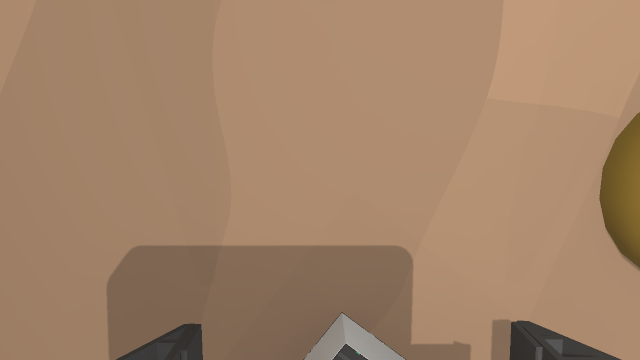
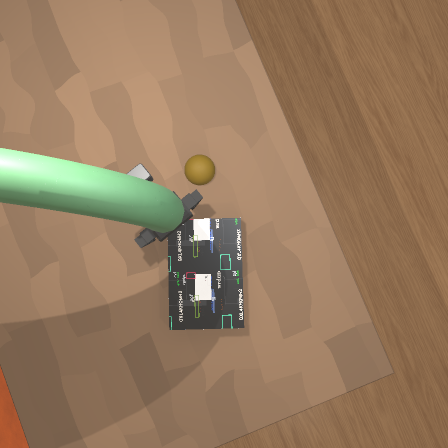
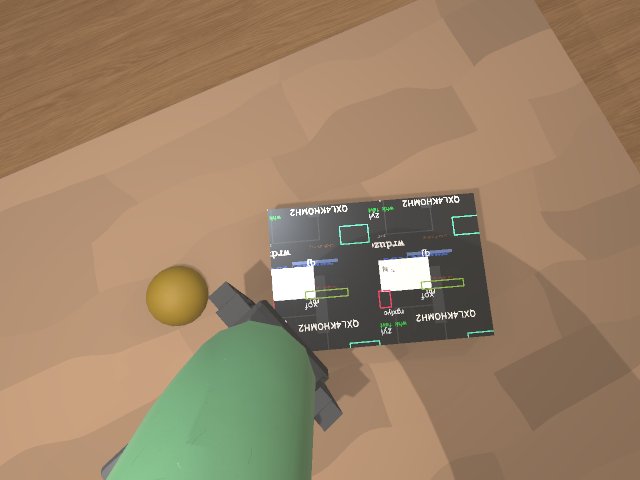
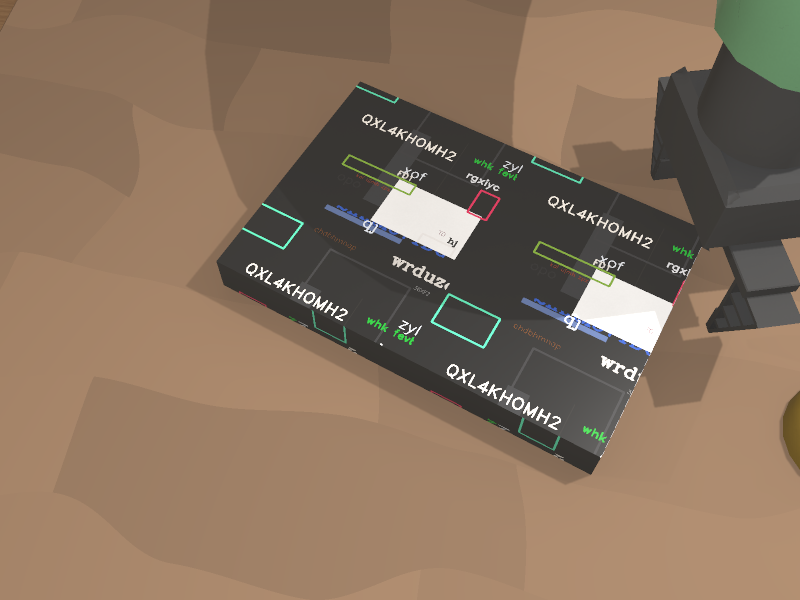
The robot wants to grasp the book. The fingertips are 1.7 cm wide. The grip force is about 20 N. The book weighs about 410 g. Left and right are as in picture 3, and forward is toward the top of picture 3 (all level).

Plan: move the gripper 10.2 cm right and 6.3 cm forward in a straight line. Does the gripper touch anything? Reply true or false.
true
